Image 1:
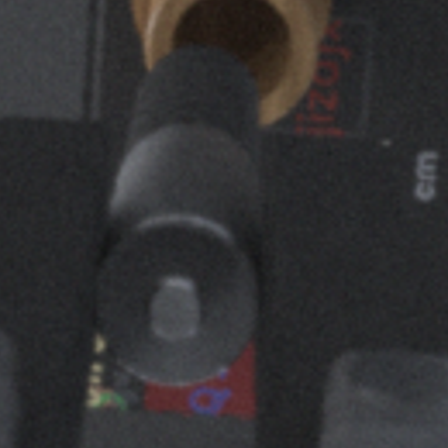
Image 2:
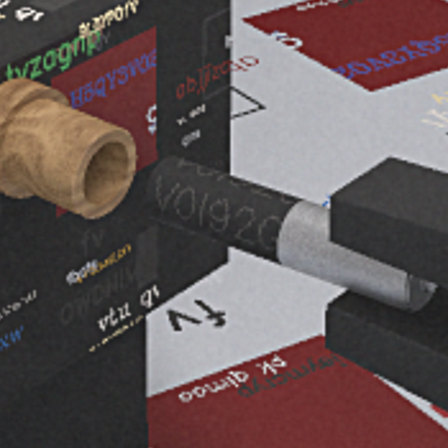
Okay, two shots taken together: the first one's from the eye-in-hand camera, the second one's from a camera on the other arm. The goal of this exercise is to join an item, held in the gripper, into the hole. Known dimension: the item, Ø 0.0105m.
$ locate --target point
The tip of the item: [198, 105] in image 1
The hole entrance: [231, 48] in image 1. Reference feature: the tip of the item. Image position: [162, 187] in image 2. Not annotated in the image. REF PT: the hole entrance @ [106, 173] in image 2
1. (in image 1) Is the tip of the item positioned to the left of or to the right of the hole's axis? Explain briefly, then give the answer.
Tip at [198, 105], hole at [231, 48]
Gap along the axis ≈ 12.5 mm
Pushed straight in, it lands at [201, 58]
Its miss has a component of 30.0 px to the left
Scale that way ≈ 10.83 px/mm
Offset = 30.0 / 10.83 = 2.8 mm
Answer: left
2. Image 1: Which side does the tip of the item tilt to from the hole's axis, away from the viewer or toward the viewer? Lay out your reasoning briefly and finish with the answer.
If it were straight, the item would be seen about 20° from end-on
It's seen about 16° from end-on
Its back end leans 20 - 16 = 4° toward the viewer, so its tip points away from the viewer
Answer: away
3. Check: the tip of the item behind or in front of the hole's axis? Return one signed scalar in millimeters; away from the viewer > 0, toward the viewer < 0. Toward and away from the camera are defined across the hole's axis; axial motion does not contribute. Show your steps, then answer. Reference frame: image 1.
Image 1: tip at [198, 105], hole at [231, 48]
Image 2: tip at [162, 187], hole at [106, 173]
Let g be the gap along the axis, d the offset away from image 1's camera, and s the offset to the right in image 1
s ≈ -2.8 mm
In image 1 it looks 4.7 mm out along the axis: 0.31 g + 0.95 d + 0.02 s = 4.7
In image 2 it looks 8.8 mm out along the axis: 0.82 g - 0.44 d + 0.37 s = 8.8
Solving: g = 12.5 mm, d = 0.9 mm
Answer: 0.9
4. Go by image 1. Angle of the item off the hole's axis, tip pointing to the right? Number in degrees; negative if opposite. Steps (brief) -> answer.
Tip at [198, 105]
30 mm back along its center line: [185, 224]
If it were straight, that would be at [190, 255]
The difference has a component of 6.3 px to the left
At about 14.48 px/mm, that's 6.3 / 14.48 = 0.4 mm
Its back end leans asin(0.4 / 30) = 1° that way, so its tip points to the right
Answer: 1
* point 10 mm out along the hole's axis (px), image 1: [231, 85]
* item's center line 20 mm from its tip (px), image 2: [274, 225]
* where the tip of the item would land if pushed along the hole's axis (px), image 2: [101, 161]
